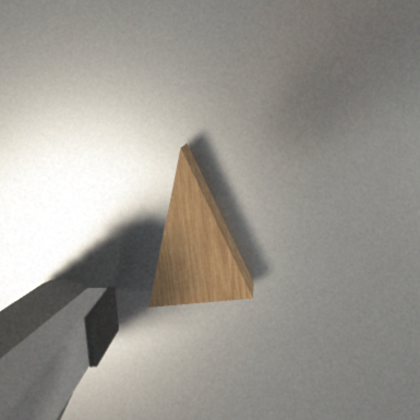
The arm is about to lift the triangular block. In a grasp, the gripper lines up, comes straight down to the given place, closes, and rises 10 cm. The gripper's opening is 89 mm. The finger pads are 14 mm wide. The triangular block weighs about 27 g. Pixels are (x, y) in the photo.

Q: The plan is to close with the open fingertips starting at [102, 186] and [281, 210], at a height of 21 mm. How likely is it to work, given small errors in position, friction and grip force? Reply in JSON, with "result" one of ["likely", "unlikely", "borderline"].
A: {"result": "borderline"}
